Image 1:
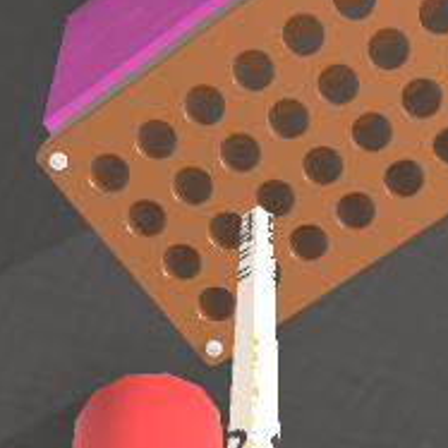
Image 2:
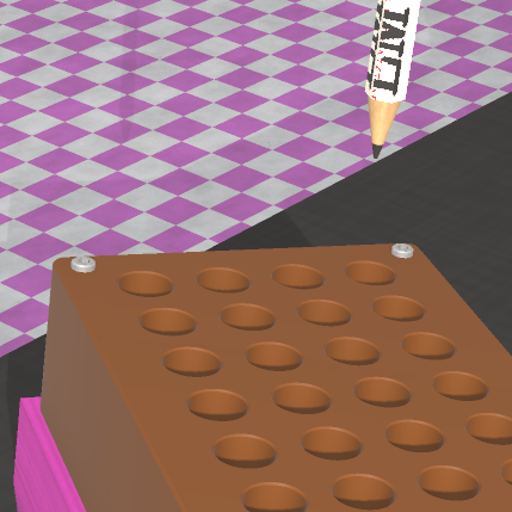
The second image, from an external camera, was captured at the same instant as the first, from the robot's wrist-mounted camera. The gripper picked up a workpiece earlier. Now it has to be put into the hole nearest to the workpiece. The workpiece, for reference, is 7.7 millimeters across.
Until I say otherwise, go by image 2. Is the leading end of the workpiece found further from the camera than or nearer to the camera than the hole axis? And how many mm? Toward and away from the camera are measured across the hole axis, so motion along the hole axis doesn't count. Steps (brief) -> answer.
Image 2: leading end at (375, 158), hole at (352, 350)
Image 1: leading end at (257, 205), hole at (239, 153)
Let g be the gap along the axis, d the offset away from image 2's camera, and s the offset to the right in image 2
s ≈ -1.3 mm
In image 2 it looks 36.6 mm out along the axis: 0.89 g + 0.47 d = 36.6
In image 1 it looks 5.3 mm across the axis (right is positive): -0.96 d - 0.28 s = 5.3
Solving: g = 43.8 mm, d = -5.1 mm
Final answer: nearer, 5.1 mm
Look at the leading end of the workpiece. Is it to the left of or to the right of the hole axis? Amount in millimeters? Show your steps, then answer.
Leading end at (375, 158), hole at (352, 350)
Gap along the axis ≈ 44.1 mm
Pushed straight in, it lands at (344, 362)
Its miss has a component of 6.4 px to the left
Scale that way ≈ 5.05 px/mm
Offset = 6.4 / 5.05 = 1.3 mm
Final answer: left, 1.3 mm
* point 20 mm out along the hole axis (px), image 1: (237, 174)
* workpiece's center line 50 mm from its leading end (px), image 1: (256, 291)
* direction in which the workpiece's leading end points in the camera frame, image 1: [-0.04, -0.33, 0.94]
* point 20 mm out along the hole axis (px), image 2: (366, 261)
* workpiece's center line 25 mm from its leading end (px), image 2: (394, 34)
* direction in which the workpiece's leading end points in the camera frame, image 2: [-0.18, 0.91, 0.38]
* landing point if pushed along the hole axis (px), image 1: (258, 154)
